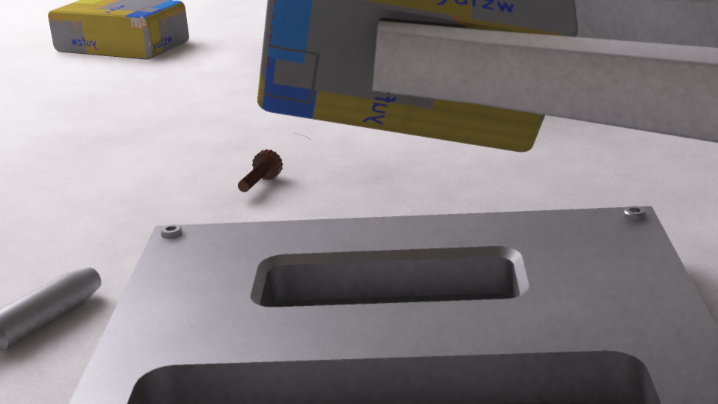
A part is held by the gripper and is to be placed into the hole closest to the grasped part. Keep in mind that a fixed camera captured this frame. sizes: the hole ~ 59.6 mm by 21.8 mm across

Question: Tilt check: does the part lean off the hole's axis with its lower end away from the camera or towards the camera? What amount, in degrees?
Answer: away, 24°
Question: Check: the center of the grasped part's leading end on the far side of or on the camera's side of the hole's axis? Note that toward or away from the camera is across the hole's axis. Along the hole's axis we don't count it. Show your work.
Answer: Lower end at x=397, y=101, hole at x=388, y=275
Gap along the axis ≈ 44.5 mm
Pushed straight in, it lands at x=406, y=285
Its miss has a component of 11.1 px towards the camera
Scale that way ≈ 2.09 px/mm
Offset = 11.1 / 2.09 = 5.3 mm
Answer: camera's side
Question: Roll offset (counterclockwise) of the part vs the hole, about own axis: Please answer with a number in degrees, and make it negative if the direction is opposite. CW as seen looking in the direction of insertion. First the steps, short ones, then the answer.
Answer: Across its lower end, its midline runs from x=264, y=79 to x=528, y=122
Matched to the hole, that would run from x=263, y=81 to x=528, y=120
So it's rolled about 1° clockwise
Answer: -1
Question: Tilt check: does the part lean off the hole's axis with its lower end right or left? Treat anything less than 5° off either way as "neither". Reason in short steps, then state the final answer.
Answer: Lower end at x=397, y=101
20 mm back along its center line: x=415, y=27
If it were straight, that would be at x=393, y=7
The difference has a component of 20.7 px right
At about 5.0 px/mm, that's 20.7 / 5.0 = 4.1 mm
Its top leans asin(4.1 / 20) = 12° that way, so its lower end points left
Answer: left
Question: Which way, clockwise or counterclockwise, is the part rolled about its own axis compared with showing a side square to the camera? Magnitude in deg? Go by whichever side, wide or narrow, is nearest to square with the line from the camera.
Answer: counterclockwise, 7°
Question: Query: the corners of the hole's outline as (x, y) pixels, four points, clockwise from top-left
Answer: x=267, y=258, x=512, y=249, x=522, y=293, x=256, y=303
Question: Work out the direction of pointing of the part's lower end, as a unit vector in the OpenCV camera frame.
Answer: [-0.15, 0.65, 0.74]
